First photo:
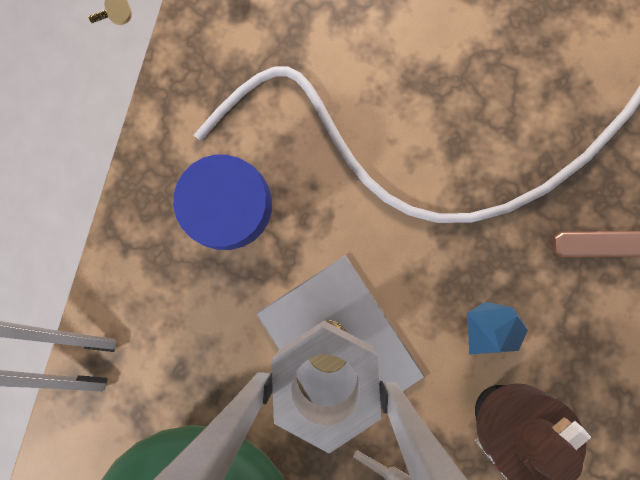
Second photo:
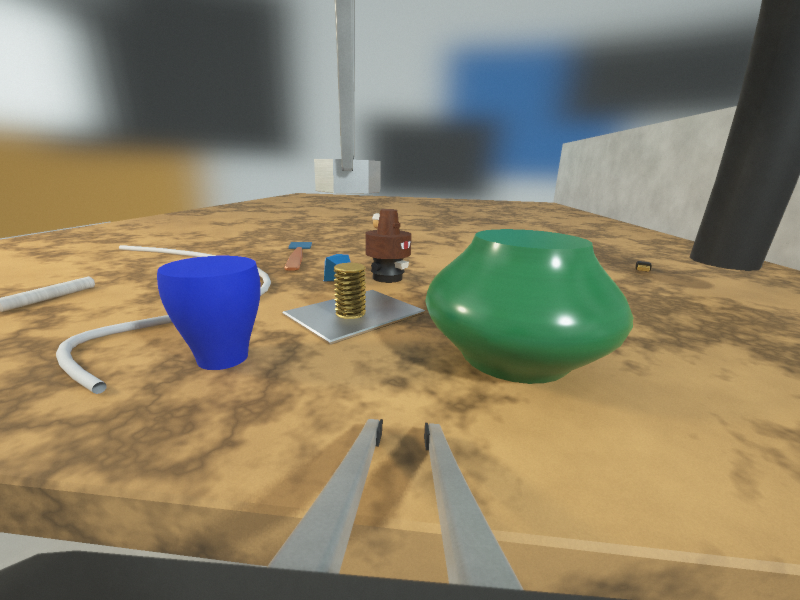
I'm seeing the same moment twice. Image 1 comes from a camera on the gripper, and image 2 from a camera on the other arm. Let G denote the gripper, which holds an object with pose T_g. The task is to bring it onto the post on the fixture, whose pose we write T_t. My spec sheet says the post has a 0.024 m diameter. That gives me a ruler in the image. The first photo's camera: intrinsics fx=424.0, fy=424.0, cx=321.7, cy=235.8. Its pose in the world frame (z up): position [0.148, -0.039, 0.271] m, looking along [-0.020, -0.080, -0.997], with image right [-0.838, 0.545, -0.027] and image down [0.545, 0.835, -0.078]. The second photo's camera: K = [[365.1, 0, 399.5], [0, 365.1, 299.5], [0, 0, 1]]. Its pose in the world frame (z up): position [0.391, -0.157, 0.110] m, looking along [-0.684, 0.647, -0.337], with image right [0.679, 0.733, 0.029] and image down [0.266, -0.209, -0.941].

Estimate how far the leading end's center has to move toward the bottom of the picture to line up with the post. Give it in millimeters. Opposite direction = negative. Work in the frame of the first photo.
0
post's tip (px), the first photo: (328, 350)
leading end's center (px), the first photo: (326, 375)
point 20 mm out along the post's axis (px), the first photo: (327, 358)
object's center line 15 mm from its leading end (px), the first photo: (326, 385)
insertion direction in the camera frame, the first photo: [0.03, 0.08, 1.00]
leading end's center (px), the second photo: (348, 191)
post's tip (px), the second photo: (349, 266)
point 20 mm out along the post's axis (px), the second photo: (349, 239)
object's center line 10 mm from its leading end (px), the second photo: (348, 176)
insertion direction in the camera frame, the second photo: [-0.03, 0.94, 0.34]
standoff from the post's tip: 53 mm
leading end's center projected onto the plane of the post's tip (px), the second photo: (349, 266)
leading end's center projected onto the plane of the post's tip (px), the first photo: (328, 350)
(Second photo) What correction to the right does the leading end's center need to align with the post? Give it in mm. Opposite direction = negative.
0
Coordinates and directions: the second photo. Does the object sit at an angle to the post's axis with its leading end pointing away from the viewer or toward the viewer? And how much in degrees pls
0°
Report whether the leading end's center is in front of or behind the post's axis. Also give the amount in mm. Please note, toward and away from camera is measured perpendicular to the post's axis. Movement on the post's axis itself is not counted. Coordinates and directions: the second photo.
0 mm
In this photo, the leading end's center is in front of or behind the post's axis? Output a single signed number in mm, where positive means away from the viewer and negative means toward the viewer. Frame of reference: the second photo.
0
